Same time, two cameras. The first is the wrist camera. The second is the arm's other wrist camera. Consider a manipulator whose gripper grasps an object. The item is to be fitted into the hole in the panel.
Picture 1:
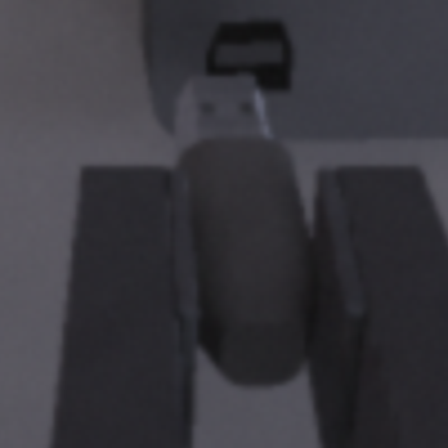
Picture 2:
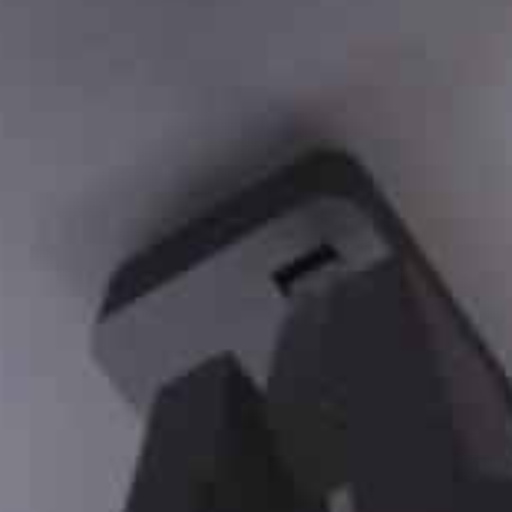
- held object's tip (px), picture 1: (218, 107)
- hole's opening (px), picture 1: (249, 57)
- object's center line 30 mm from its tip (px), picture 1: (255, 316)
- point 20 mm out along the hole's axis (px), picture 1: (278, 158)
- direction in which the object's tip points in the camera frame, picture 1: [-0.04, -0.61, 0.79]
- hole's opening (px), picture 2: (316, 282)
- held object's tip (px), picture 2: (340, 295)
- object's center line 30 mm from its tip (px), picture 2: (323, 432)
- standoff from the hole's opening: 8.4 mm
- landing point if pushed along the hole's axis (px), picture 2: (340, 260)
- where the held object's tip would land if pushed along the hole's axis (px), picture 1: (209, 66)
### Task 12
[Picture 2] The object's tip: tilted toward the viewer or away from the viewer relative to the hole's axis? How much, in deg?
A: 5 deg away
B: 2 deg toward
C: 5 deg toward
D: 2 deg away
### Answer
A
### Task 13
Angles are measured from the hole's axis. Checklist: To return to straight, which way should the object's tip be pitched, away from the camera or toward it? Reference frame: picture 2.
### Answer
The tip should be pitched 5° toward the camera.
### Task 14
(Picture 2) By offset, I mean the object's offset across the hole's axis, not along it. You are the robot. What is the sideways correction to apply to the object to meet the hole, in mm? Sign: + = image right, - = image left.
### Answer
-2.8 mm
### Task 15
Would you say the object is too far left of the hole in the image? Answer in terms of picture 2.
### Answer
No
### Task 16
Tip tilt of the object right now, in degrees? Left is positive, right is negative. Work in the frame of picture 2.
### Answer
-3°
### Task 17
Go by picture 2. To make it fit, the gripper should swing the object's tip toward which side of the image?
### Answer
Left
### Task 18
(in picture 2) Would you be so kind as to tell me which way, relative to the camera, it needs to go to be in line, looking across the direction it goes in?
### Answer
Away from the camera
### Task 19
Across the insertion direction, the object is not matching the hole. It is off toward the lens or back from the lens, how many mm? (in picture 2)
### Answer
Toward the lens, 2.9 mm.
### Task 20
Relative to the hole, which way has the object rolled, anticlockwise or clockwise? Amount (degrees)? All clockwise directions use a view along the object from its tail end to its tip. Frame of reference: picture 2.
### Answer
0 deg
